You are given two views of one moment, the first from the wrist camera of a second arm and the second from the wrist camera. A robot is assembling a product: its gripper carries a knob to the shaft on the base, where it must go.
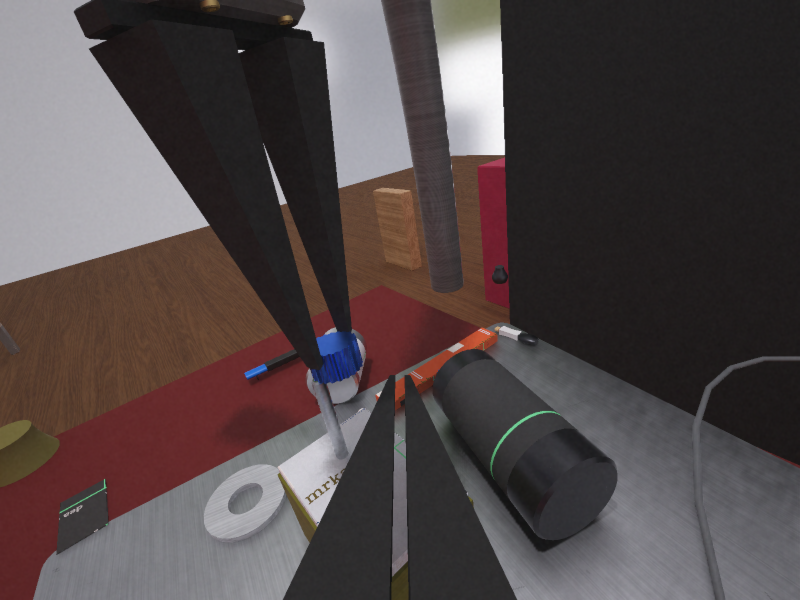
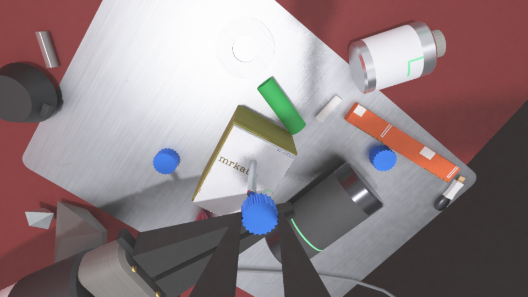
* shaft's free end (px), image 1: (317, 379)
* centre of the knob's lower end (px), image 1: (338, 368)
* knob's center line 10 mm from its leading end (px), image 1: (332, 350)
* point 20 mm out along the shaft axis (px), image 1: (306, 344)
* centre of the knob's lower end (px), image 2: (258, 208)
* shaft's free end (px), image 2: (251, 194)
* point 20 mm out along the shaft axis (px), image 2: (250, 210)
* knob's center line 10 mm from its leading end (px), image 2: (259, 215)
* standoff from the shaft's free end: 3.6 mm
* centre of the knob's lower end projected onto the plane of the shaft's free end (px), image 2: (258, 205)
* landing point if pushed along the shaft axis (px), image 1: (339, 374)
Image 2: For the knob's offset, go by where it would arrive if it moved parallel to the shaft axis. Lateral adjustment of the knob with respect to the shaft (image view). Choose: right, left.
Left
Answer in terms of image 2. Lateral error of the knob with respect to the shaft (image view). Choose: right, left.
Right
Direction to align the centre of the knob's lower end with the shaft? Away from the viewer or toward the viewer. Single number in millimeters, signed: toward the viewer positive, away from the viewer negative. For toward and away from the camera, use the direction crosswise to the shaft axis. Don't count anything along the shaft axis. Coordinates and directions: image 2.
9.4
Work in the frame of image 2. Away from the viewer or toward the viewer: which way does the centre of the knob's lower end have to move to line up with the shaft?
toward
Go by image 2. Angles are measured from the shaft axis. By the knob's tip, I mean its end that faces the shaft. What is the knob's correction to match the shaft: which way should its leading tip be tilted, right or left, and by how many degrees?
Right, 5 degrees
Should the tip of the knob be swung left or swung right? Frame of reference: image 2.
It should be swung right.
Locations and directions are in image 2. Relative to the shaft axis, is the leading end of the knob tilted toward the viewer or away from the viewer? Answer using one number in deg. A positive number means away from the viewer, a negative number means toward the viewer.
5
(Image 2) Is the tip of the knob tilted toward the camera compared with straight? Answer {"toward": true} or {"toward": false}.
{"toward": false}
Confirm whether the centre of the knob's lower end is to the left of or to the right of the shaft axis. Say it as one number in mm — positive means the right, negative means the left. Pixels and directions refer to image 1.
10.3
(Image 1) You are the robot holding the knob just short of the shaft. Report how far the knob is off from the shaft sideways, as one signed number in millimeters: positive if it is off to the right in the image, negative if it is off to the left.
+10.3 mm
